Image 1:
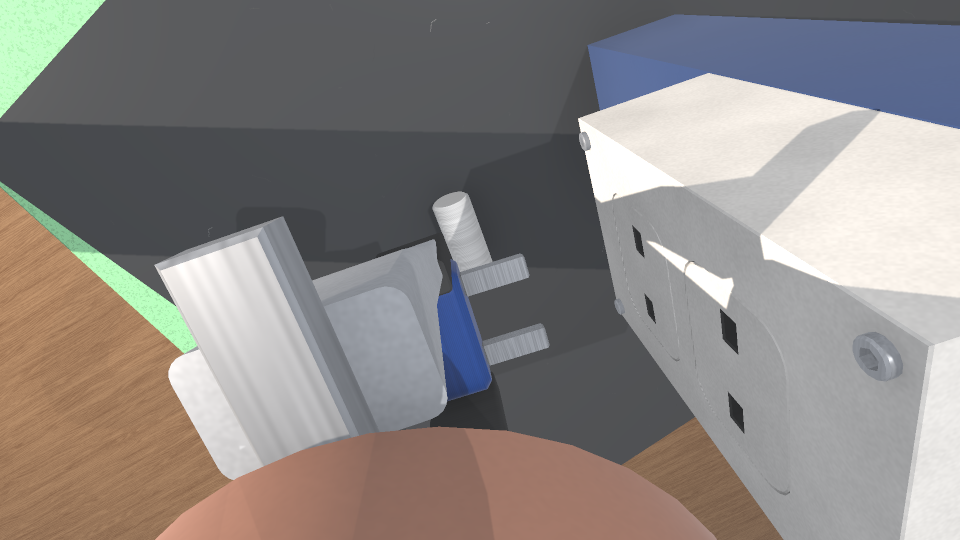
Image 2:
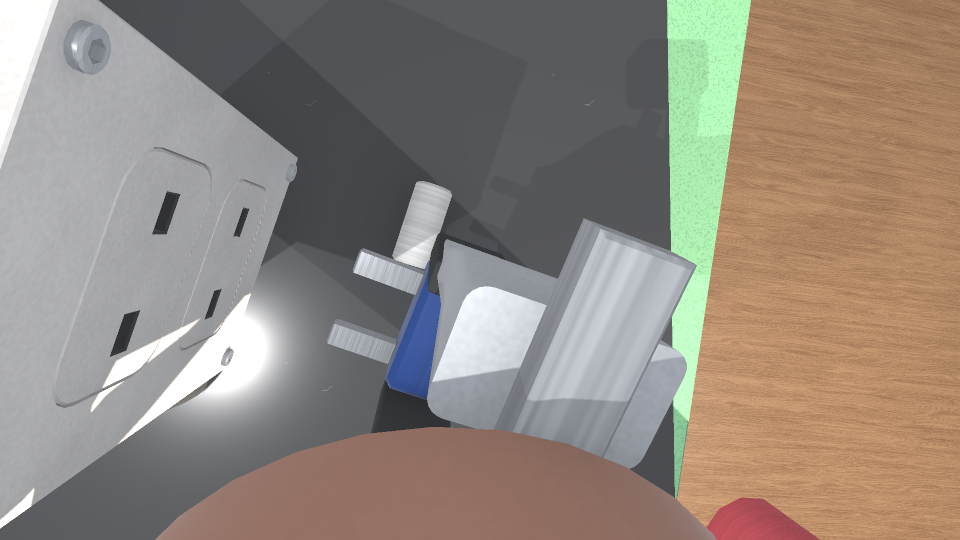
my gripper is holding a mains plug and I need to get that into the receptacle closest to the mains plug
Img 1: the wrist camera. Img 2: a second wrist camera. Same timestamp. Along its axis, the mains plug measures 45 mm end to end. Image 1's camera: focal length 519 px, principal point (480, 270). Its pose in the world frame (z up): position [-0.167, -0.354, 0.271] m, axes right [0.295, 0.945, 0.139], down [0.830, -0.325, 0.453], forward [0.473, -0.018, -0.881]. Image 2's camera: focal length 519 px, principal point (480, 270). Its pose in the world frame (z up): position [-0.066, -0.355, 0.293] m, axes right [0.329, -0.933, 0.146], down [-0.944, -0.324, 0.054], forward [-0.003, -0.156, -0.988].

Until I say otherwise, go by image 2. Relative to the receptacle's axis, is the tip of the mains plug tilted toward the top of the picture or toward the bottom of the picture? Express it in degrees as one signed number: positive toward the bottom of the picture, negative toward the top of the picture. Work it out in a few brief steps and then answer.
Tip at (343, 295)
20 mm back along its center line: (411, 319)
If it were straight, that would be at (412, 318)
The difference has a component of 2.0 px toward the bottom of the picture
At about 3.57 px/mm, that's 2.0 / 3.57 = 0.6 mm
Its back end leans asin(0.6 / 20) = 2° that way, so its tip points toward the top of the picture
So: -2
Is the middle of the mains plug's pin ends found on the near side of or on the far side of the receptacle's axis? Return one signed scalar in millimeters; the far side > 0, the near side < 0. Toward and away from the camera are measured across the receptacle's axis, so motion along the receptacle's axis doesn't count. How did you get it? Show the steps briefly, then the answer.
Image 2: tip at (343, 295), receptacle at (227, 263)
Image 1: tip at (536, 300), receptacle at (644, 276)
Let g be the gap along the axis, d the offset away from image 2's camera, and s the offset downward in image 2
s ≈ -1.3 mm
In image 2 it looks 30.1 mm out along the axis: 0.96 g + 0.27 d = 30.1
In image 1 it looks -3.4 mm across the axis (down is positive): -0.68 d - 0.74 s = -3.4
Solving: g = 29.6 mm, d = 6.4 mm
So: 6.4
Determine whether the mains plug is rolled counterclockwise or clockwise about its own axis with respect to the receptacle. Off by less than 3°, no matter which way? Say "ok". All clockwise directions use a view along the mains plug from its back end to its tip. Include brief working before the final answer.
Across its tip, its midline runs from (327, 340) to (360, 249)
Matched to the receptacle, that would run from (325, 343) to (361, 247)
So it's rolled about 13° counterclockwise
So: Counterclockwise
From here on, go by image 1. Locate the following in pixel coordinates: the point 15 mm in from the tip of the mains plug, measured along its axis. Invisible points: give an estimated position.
(486, 316)
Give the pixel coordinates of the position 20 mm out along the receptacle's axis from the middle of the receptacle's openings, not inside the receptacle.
(574, 300)
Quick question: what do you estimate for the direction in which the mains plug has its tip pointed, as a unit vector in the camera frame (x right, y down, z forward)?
[0.95, -0.30, -0.01]
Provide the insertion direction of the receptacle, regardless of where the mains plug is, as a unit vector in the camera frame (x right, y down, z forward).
[0.95, -0.33, -0.02]
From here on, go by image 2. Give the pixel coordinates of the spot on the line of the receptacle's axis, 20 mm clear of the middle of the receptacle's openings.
(304, 288)
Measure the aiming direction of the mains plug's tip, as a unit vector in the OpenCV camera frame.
[-0.92, -0.35, -0.16]
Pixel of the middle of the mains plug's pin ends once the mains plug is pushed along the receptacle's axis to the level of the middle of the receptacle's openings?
(236, 260)
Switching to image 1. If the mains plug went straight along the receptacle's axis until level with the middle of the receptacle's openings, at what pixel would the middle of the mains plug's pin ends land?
(634, 266)
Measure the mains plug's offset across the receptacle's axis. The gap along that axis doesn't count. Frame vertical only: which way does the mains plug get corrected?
Toward the bottom
